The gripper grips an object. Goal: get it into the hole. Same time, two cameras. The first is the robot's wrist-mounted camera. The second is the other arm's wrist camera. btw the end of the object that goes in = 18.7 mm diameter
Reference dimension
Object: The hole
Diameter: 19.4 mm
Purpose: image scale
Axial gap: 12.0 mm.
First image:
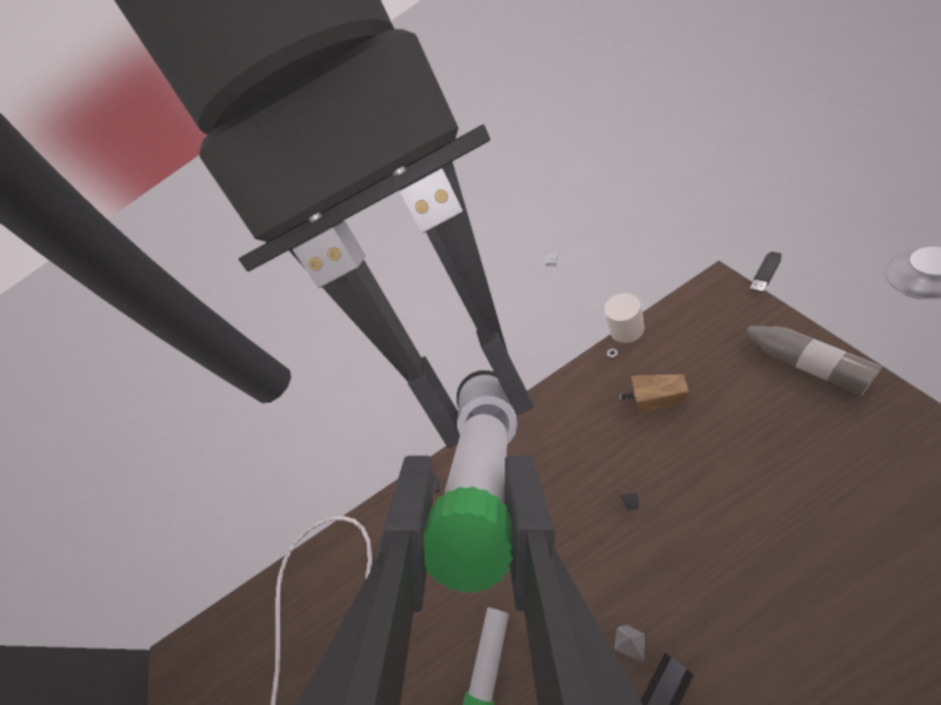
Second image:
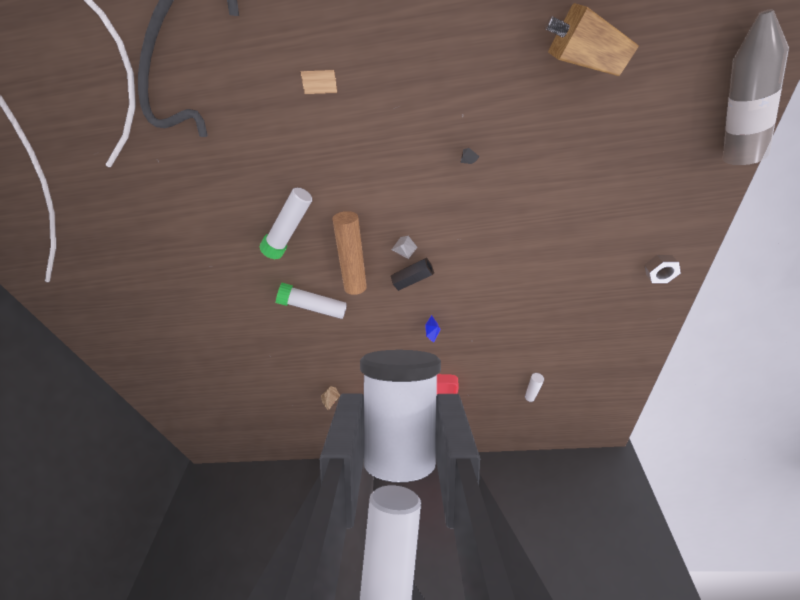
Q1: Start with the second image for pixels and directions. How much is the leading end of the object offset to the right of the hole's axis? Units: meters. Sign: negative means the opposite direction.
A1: -0.0014
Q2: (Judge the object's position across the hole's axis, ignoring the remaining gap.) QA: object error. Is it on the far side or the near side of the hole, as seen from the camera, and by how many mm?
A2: Near side, 1.2 mm
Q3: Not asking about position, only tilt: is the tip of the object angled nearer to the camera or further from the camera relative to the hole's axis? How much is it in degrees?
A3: further, 2 degrees
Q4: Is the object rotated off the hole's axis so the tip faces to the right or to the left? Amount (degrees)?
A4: right, 5 degrees
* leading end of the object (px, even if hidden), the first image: (484, 434)
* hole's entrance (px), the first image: (487, 424)
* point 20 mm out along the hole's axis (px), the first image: (489, 444)
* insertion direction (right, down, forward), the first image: [-0.01, -0.22, 0.97]
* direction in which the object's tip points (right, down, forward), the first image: [0.09, -0.23, 0.97]
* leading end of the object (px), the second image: (395, 497)
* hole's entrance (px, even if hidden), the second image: (399, 463)
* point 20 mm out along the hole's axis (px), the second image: (399, 516)
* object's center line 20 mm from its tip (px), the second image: (390, 551)
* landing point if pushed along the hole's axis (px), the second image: (395, 465)
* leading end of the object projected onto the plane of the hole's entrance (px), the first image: (483, 423)
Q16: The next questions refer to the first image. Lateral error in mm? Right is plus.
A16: -1.7 mm
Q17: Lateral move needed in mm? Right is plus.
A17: 1.7 mm
